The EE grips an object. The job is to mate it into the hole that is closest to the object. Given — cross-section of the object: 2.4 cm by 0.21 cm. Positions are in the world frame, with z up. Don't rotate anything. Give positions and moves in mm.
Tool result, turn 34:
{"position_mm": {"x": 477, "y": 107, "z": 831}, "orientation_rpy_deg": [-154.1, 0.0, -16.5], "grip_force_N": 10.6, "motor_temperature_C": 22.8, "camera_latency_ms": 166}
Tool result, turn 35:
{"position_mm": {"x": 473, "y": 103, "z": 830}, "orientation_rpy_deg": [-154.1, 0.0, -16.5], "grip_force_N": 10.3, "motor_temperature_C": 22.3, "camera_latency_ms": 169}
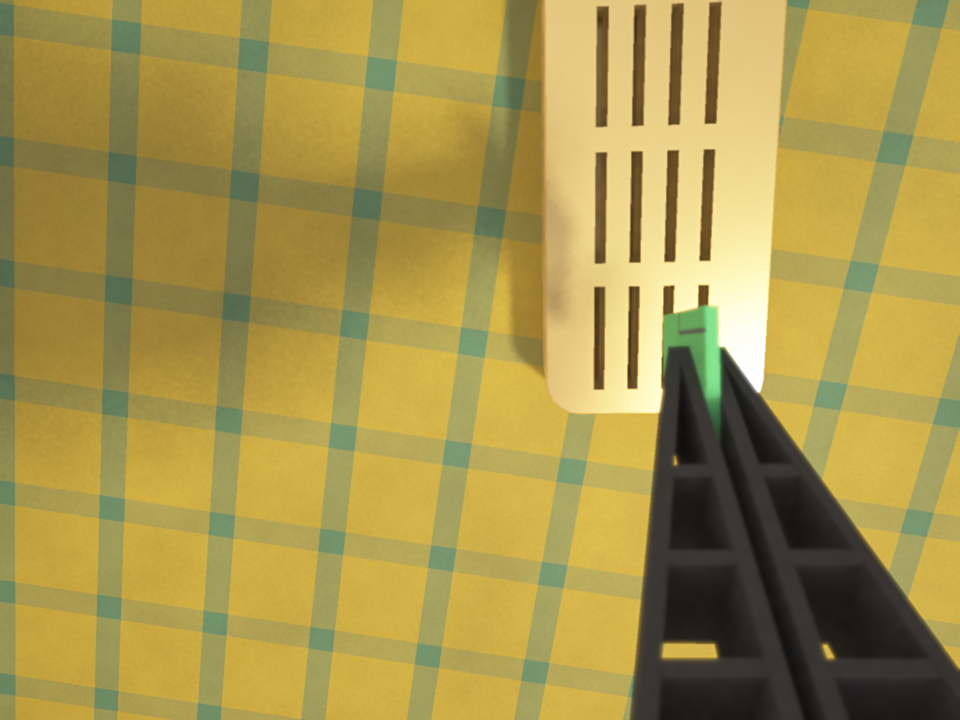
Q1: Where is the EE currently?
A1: {"x": 473, "y": 103, "z": 830}
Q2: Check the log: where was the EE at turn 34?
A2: {"x": 477, "y": 107, "z": 831}
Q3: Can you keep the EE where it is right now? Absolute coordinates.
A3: {"x": 473, "y": 103, "z": 830}
